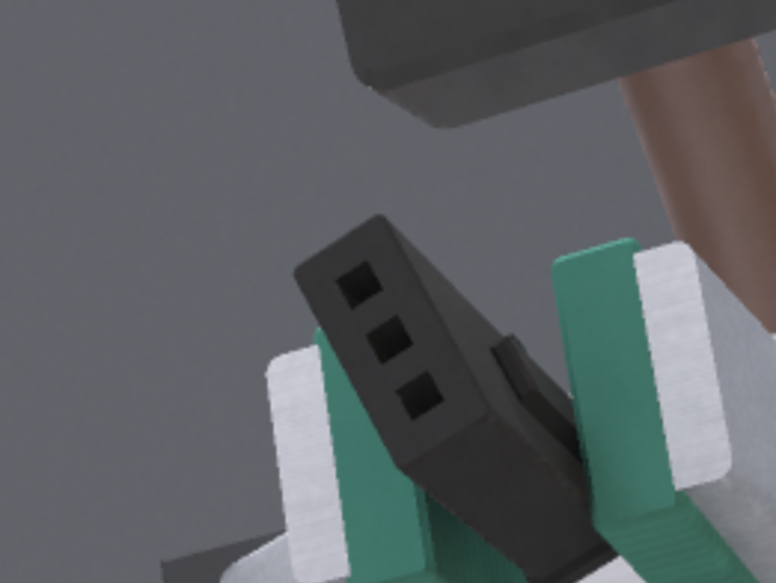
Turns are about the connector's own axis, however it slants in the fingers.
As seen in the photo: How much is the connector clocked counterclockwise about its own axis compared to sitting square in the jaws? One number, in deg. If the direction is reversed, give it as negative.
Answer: +18

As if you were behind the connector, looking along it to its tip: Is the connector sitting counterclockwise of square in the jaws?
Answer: No

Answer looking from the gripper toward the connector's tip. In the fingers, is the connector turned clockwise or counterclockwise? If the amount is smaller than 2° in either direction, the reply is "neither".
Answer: Clockwise
